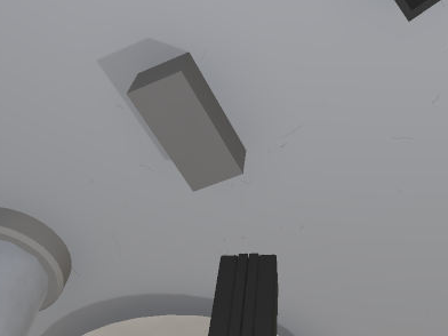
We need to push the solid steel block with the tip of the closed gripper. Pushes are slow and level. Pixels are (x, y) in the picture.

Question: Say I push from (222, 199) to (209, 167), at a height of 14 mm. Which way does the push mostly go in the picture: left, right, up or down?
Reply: up

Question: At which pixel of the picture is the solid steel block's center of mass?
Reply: (191, 124)

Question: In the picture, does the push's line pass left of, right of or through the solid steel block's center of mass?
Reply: Through it

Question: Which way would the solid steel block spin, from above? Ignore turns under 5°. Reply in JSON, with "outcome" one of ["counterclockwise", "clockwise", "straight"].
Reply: {"outcome": "straight"}
